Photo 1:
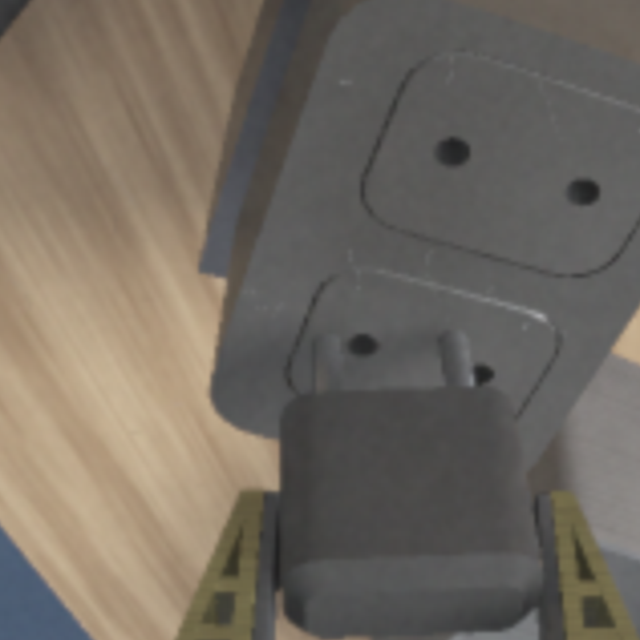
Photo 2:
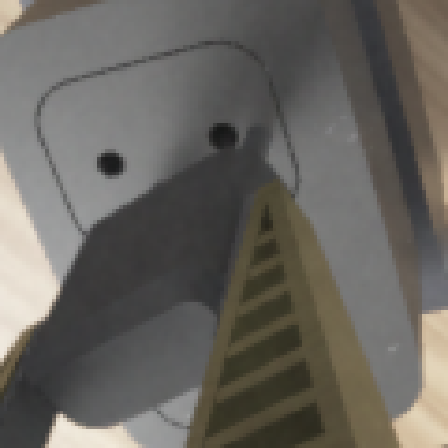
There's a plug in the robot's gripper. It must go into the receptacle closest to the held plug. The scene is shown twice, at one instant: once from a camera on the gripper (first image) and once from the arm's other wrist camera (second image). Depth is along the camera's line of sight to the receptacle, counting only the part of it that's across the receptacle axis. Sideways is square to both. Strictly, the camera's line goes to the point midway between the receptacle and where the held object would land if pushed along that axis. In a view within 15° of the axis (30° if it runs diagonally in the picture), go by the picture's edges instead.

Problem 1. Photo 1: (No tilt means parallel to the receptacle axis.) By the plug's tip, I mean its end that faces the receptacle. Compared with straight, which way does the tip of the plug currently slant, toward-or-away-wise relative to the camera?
Away from the camera
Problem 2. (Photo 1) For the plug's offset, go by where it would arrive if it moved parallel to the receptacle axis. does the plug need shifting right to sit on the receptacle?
yes
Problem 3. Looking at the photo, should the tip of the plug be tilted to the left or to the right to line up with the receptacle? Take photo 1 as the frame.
To the right.
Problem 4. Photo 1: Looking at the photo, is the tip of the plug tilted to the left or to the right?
To the left.
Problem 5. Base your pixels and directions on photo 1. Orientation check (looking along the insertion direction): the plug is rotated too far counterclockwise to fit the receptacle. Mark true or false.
True
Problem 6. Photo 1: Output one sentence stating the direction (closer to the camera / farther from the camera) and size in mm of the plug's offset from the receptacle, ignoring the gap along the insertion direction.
The plug is 5.5 mm closer to the camera.
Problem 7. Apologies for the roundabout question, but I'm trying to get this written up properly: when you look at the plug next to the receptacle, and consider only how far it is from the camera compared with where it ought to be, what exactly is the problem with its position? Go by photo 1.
It's too close to the camera
